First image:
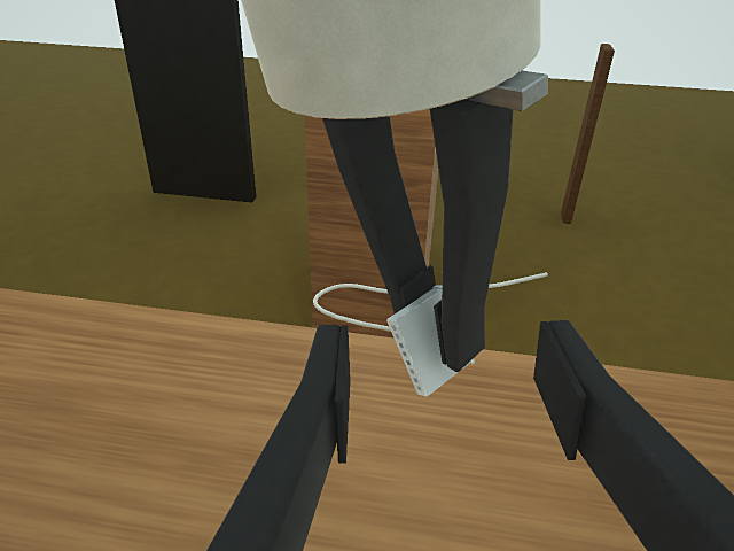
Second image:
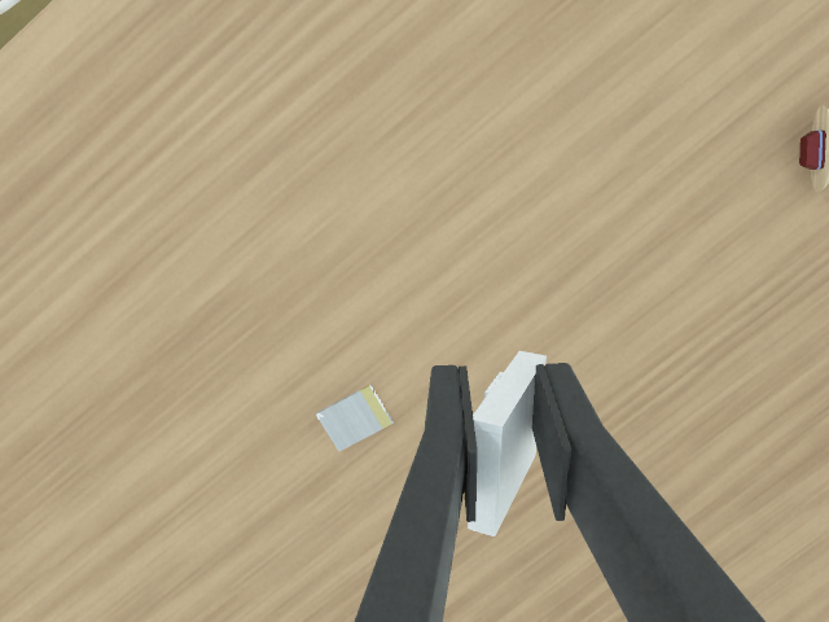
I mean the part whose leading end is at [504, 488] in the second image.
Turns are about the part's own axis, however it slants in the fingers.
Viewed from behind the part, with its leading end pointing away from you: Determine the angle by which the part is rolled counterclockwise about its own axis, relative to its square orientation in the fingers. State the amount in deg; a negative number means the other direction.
-23.9

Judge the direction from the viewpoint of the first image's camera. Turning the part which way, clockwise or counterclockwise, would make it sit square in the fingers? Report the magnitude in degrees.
clockwise, 23.9 degrees

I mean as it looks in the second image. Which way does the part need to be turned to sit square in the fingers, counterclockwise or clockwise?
counterclockwise

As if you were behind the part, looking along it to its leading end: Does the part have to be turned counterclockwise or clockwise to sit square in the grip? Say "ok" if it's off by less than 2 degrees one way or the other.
counterclockwise
